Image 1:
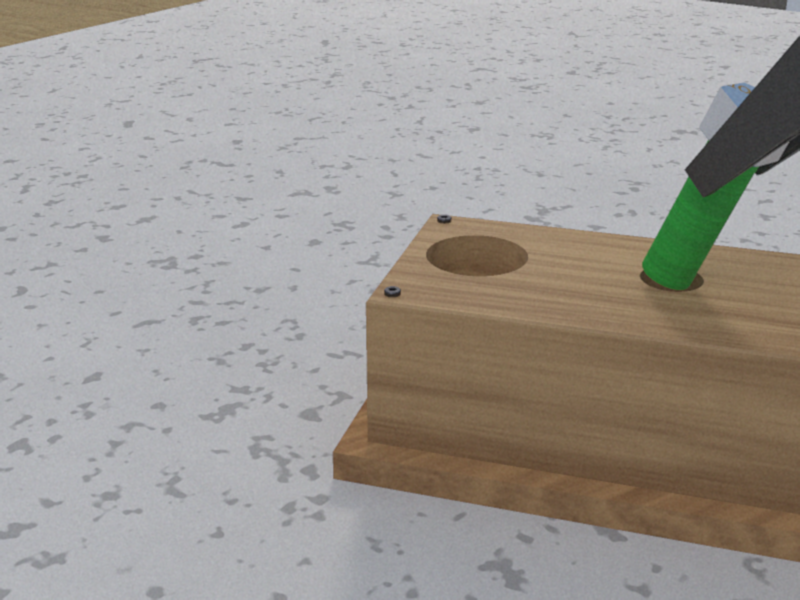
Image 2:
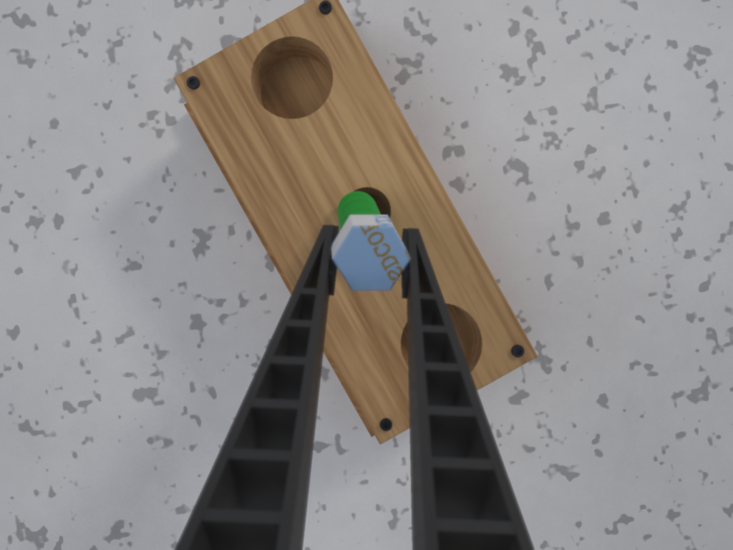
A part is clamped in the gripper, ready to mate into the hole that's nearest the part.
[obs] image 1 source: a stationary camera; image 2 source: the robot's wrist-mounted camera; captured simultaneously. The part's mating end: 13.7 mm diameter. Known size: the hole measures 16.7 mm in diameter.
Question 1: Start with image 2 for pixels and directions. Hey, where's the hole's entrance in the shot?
(366, 211)

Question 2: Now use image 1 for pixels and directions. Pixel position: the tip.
(666, 273)

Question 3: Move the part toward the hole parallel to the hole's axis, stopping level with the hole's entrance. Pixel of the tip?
(665, 282)

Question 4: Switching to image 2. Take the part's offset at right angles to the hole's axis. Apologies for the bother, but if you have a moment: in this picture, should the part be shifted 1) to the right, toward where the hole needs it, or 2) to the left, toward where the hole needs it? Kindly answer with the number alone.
1

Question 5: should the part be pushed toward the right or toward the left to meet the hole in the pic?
toward the right

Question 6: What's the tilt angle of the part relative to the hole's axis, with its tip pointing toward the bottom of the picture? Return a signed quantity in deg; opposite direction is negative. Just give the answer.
-19

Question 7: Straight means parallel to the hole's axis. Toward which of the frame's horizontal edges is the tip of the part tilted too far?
Toward the top edge

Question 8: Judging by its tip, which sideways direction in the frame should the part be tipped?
Right

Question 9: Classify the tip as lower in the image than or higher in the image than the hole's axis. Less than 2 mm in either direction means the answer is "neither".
neither

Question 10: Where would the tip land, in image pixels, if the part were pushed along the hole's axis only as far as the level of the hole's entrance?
(357, 211)

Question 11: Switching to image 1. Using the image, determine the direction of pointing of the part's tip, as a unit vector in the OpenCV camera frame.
[-0.30, 0.77, 0.57]

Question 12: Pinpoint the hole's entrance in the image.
(671, 278)

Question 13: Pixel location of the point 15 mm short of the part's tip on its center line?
(691, 227)

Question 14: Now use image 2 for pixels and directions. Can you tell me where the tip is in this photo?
(357, 210)

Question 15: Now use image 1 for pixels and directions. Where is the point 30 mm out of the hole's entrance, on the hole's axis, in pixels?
(684, 170)

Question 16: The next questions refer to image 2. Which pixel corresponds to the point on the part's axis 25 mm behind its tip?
(363, 231)
